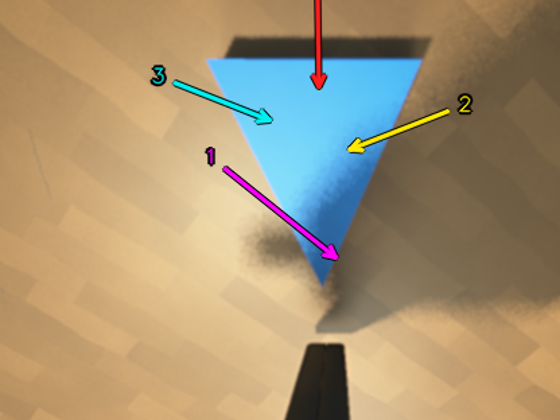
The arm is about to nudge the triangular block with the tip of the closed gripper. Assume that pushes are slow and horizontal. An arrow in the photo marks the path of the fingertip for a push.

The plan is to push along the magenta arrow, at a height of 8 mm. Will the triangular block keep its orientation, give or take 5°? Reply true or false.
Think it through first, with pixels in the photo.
The push goes from (225, 168) to (335, 257).
In the photo, it goes mostly right.
The center of mass is at (319, 142).
The push's line passes below the center of mass.
Pushing right, below the center of mass, turns it counterclockwise.
Answer: false
